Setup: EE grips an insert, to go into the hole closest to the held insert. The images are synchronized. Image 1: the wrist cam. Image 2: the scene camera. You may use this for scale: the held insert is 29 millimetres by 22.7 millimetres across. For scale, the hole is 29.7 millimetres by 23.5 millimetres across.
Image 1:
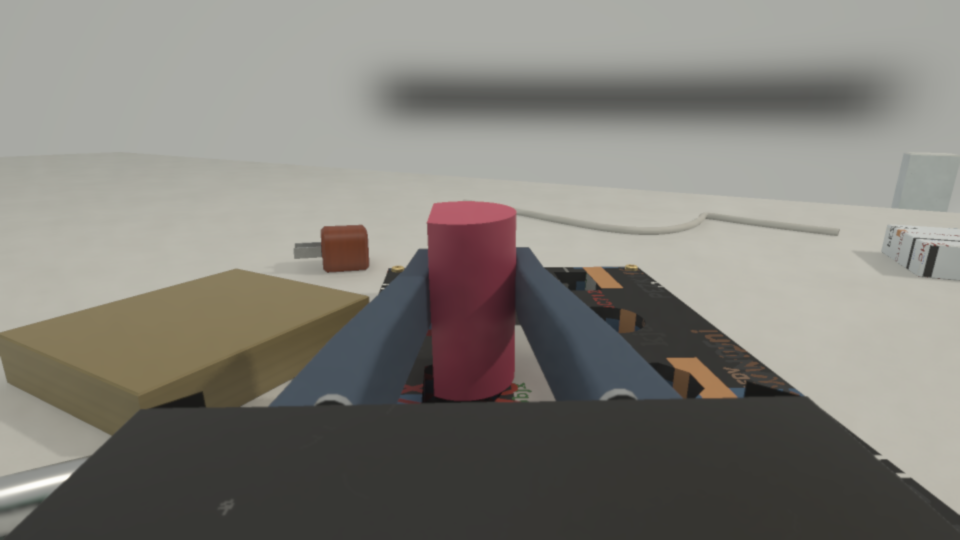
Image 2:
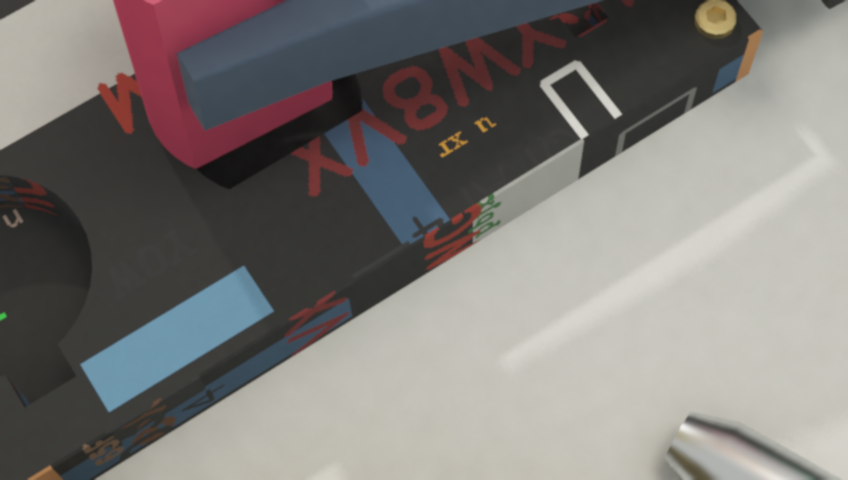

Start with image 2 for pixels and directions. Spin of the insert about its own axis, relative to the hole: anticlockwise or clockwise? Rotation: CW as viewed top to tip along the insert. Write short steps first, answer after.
Across its tip, its midline runs from [155, 134] to [320, 51]
Matched to the hole, that would run from [157, 137] to [317, 48]
So it's rolled about 3° clockwise
So: clockwise
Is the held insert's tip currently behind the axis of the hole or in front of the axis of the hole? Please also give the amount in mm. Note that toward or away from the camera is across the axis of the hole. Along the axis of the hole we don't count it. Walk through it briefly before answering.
Image 2: tip at [238, 92], hole at [267, 108]
Image 1: tip at [465, 373], hole at [452, 384]
Let g be the gap along the axis, d the offset away from image 2's camera, and s the offset to the right in image 2
s ≈ -3.7 mm
In image 2 it looks 3.5 mm out along the axis: 0.47 g + 0.88 d + 0.01 s = 3.5
In image 1 it looks 3.3 mm out along the axis: 0.88 g - 0.14 d - 0.46 s = 3.3
Solving: g = 2.3 mm, d = 2.8 mm
So: 2.8 mm behind
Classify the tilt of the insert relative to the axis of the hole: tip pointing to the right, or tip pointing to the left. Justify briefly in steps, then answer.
Tip at [238, 92]
20 mm back along its center line: [227, 27]
If it were straight, that would be at [220, 27]
The difference has a component of 6.6 px to the right
At about 6.99 px/mm, that's 6.6 / 6.99 = 0.9 mm
Its top leans asin(0.9 / 20) = 3° that way, so its tip points to the left
So: left
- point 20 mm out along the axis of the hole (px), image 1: [452, 320]
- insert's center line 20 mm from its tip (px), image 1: [463, 310]
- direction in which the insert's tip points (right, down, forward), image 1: [0.01, 0.95, 0.32]
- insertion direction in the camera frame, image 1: [-0.01, 0.96, 0.28]
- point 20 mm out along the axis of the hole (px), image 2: [251, 45]
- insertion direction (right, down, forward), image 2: [0.03, 0.38, 0.92]
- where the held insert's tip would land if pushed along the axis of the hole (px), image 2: [240, 99]
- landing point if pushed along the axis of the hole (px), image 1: [465, 380]
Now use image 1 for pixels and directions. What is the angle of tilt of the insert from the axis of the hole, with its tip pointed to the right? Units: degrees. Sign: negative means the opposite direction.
1
